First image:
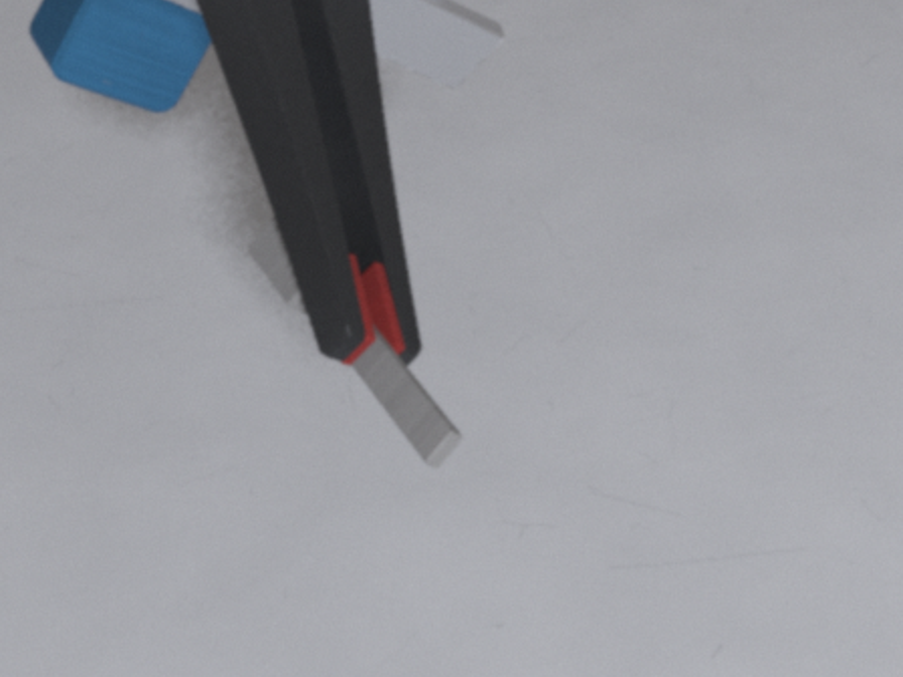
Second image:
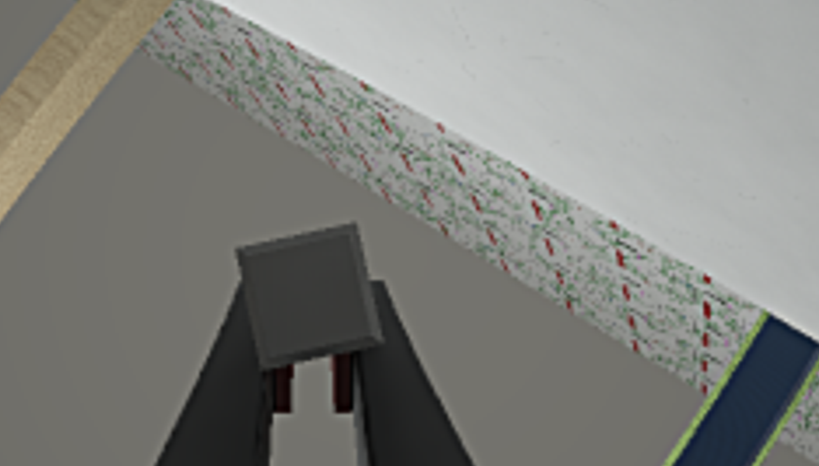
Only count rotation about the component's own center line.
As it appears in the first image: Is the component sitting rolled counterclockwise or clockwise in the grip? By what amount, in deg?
clockwise, 12°
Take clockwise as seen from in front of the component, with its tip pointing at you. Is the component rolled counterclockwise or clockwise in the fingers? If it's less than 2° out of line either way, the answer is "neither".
clockwise
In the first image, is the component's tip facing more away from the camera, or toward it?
toward
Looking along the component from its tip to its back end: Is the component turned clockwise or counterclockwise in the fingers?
clockwise
